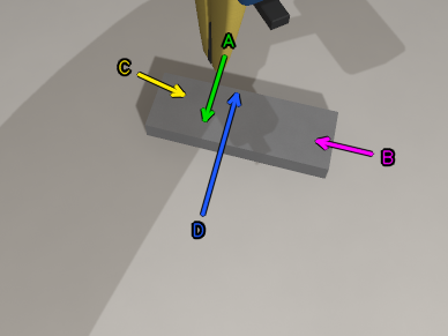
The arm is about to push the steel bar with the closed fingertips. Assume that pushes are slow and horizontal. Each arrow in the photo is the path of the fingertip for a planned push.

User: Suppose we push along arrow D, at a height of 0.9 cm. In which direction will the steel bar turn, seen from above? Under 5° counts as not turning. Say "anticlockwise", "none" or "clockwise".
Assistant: clockwise
